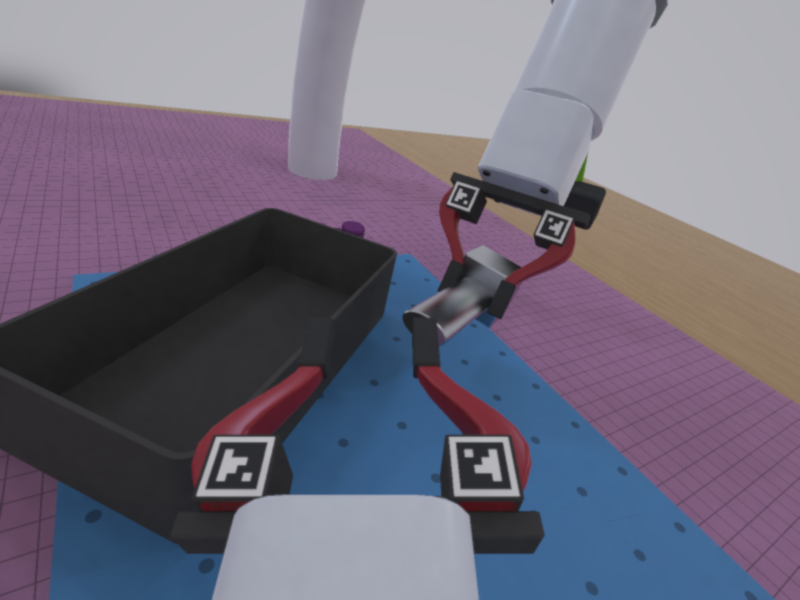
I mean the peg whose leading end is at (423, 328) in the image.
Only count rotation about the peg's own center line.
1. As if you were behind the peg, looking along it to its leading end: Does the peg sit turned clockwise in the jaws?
no
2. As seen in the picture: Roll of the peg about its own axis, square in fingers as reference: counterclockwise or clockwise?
clockwise
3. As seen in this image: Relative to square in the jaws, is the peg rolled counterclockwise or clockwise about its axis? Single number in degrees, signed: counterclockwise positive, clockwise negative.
-9
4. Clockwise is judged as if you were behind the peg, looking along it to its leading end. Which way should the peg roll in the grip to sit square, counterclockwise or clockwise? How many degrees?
clockwise, 9°
